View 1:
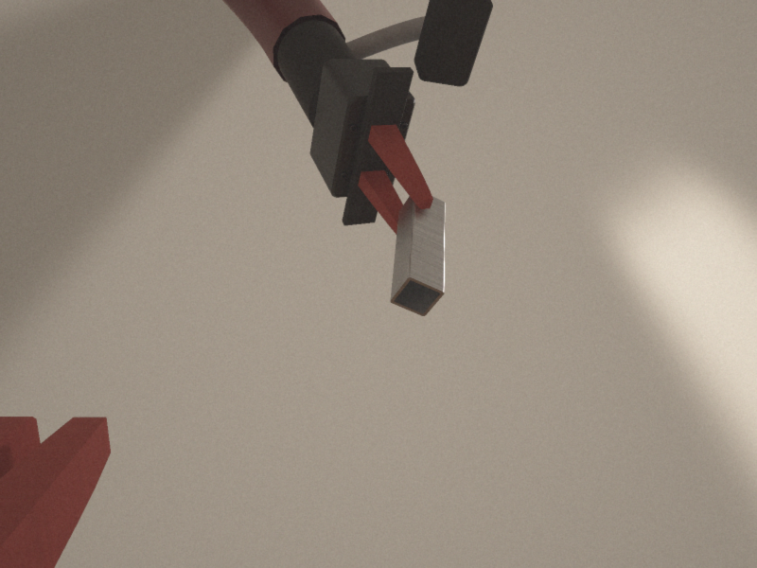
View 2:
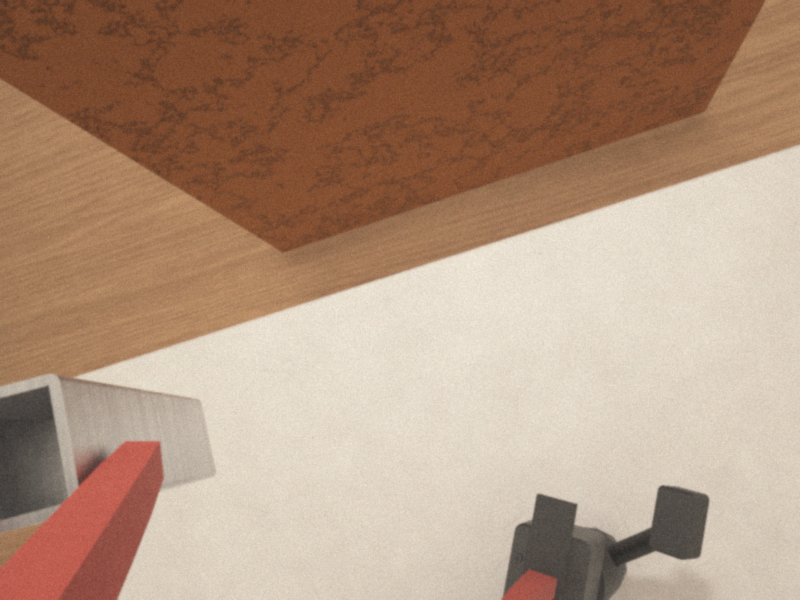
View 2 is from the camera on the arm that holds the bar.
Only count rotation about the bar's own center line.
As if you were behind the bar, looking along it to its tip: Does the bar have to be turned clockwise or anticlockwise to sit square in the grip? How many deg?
Clockwise, 16°
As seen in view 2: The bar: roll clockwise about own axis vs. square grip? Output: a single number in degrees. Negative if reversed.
-16
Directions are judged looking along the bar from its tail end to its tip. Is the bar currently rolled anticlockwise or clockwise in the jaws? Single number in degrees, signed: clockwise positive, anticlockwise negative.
-16
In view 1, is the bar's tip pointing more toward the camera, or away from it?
Toward
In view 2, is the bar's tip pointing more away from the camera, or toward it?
Away
